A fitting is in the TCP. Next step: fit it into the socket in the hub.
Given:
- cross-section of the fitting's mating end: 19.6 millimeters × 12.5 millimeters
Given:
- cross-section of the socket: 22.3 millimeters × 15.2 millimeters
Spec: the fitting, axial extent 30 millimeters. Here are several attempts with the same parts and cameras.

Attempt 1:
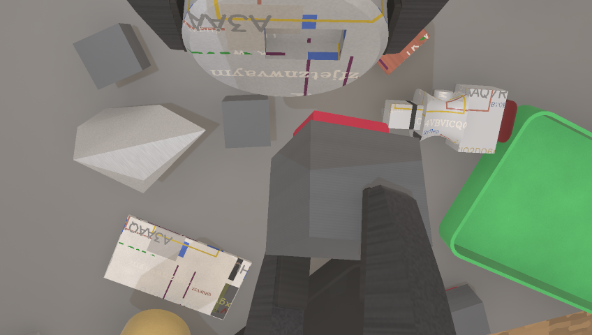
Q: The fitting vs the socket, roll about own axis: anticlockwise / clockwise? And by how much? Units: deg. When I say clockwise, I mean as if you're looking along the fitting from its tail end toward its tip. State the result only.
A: Clockwise, 20 degrees

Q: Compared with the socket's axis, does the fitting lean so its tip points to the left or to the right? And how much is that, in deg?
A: 0 degrees

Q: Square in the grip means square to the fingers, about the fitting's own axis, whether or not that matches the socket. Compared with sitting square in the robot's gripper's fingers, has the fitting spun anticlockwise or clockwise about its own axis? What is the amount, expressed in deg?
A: Anticlockwise, 12 degrees

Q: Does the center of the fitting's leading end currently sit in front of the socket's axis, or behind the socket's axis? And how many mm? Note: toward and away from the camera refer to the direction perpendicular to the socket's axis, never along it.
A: In front, 9.4 mm

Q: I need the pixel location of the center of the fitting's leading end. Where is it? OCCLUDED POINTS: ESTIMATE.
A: [339, 126]

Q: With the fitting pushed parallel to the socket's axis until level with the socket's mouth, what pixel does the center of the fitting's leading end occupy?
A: [337, 23]

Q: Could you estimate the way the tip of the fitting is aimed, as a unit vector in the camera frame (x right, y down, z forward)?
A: [0.01, -0.95, 0.31]

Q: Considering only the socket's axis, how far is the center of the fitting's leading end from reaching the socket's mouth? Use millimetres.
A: 29.5 mm

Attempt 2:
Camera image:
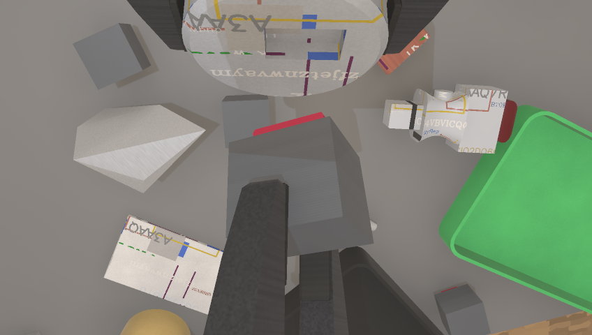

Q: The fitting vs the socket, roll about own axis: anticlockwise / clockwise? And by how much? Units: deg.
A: Anticlockwise, 24 degrees

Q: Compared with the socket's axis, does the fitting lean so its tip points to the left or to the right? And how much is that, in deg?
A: Left, 4 degrees

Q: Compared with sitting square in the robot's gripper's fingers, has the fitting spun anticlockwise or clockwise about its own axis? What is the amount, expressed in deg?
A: 0 degrees

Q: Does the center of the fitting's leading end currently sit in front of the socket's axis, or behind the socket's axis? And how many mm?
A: Behind, 0.1 mm

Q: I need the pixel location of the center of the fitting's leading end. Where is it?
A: [296, 130]

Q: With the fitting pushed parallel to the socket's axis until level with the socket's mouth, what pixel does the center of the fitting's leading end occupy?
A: [296, 45]

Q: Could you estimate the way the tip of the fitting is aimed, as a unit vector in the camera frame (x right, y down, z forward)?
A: [-0.06, -0.92, 0.39]

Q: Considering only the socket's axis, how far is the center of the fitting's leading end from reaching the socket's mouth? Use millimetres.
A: 26.4 mm

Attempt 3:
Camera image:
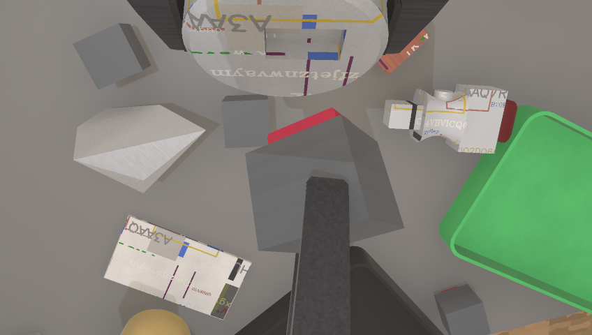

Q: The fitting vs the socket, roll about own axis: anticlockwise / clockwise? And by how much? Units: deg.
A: Anticlockwise, 31 degrees

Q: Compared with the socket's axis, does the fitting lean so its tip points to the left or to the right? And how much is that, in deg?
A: Left, 12 degrees

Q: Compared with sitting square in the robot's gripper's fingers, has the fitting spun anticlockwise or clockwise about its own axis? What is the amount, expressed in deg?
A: Anticlockwise, 31 degrees

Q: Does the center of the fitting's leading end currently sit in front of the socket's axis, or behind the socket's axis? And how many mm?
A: In front, 1.4 mm

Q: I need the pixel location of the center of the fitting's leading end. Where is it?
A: [309, 127]

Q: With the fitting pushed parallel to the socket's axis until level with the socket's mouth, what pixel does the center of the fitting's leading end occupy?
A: [309, 42]

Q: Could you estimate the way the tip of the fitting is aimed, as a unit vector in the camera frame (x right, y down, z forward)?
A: [-0.19, -0.93, 0.31]

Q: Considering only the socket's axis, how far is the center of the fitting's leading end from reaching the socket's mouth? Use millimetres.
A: 26.1 mm

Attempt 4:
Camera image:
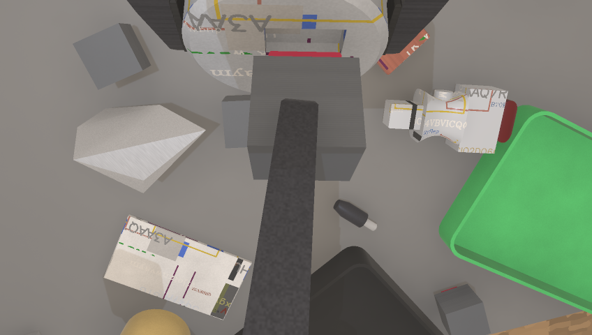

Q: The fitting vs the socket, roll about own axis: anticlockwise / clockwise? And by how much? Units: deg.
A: 0 degrees

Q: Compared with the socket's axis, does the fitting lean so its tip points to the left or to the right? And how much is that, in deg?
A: 0 degrees

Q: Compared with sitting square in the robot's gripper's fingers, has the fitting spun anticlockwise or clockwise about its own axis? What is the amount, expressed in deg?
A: 0 degrees

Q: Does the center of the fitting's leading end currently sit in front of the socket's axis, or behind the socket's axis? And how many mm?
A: 0.0 mm

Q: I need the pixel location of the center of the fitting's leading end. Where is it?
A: [304, 63]

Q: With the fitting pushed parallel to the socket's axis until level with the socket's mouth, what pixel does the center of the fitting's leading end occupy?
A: [304, 45]

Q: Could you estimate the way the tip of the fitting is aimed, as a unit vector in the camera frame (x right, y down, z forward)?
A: [0.01, -0.95, 0.31]

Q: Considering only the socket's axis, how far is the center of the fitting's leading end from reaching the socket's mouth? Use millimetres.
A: 6.0 mm

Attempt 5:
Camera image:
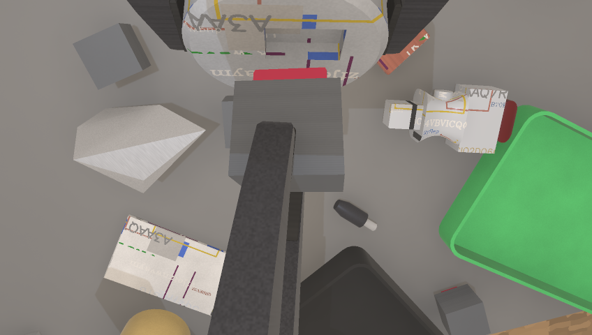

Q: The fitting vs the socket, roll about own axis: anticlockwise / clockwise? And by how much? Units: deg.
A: Anticlockwise, 7 degrees

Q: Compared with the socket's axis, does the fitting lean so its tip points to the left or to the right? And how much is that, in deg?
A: 0 degrees

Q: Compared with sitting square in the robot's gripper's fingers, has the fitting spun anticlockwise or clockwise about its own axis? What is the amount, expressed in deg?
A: 0 degrees

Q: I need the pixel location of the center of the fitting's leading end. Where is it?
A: [292, 77]

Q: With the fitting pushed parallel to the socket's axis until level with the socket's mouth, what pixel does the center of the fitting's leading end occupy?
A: [292, 45]

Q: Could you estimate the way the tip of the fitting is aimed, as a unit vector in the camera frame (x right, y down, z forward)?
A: [0.01, -0.98, 0.19]

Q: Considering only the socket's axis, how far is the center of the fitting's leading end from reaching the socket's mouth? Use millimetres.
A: 10.4 mm

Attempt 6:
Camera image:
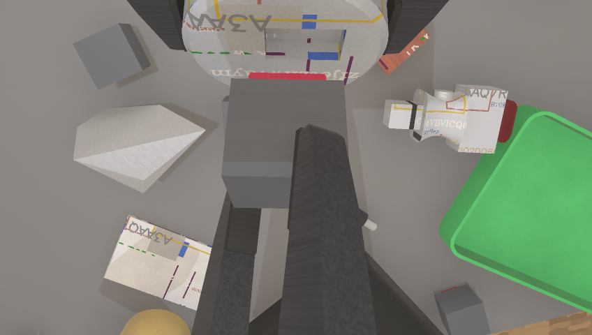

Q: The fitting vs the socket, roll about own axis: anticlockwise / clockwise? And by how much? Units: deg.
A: 0 degrees

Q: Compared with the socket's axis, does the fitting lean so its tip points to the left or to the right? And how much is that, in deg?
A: 0 degrees

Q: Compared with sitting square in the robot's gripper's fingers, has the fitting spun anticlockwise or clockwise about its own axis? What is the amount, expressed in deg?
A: Anticlockwise, 27 degrees

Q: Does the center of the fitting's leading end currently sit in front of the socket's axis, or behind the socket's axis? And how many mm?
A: In front, 4.7 mm

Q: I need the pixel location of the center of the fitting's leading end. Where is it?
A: [287, 85]

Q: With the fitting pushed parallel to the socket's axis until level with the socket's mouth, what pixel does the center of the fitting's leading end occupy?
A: [288, 35]

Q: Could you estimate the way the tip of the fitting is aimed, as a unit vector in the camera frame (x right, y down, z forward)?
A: [0.02, -0.95, 0.33]

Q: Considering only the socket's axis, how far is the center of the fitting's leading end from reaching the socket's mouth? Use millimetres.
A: 15.4 mm

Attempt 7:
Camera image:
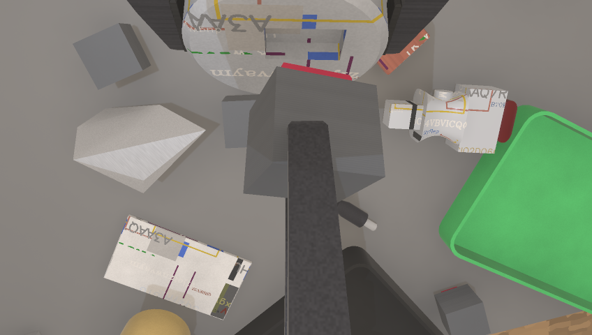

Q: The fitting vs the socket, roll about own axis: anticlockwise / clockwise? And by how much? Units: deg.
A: Clockwise, 18 degrees

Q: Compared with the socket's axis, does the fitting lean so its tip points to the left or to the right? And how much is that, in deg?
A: 0 degrees

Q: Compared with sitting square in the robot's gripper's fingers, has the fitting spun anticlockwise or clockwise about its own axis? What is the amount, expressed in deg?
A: Clockwise, 18 degrees

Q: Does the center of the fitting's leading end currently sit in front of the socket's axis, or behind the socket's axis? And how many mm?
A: In front, 1.8 mm

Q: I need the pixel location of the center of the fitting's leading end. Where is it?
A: [309, 79]

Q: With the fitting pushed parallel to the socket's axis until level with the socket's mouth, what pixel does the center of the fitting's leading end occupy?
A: [308, 41]

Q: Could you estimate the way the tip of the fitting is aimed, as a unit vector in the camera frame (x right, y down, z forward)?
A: [0.01, -0.95, 0.31]

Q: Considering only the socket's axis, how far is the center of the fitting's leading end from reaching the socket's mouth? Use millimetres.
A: 12.1 mm

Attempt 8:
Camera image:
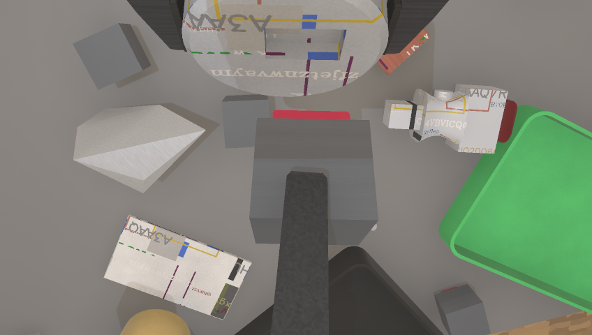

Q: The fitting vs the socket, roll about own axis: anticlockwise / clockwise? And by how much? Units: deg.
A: 0 degrees

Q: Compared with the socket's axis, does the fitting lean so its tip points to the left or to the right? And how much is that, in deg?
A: 0 degrees

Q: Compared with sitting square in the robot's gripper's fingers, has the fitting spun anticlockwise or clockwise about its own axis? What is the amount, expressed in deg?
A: 0 degrees

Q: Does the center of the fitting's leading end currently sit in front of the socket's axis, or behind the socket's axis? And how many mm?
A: In front, 1.3 mm

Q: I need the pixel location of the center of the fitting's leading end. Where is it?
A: [309, 121]

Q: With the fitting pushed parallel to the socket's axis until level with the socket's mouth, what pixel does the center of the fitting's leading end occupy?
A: [309, 42]

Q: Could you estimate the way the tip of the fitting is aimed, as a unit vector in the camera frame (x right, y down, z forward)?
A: [0.02, -0.94, 0.35]

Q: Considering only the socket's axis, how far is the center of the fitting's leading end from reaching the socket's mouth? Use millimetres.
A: 24.4 mm
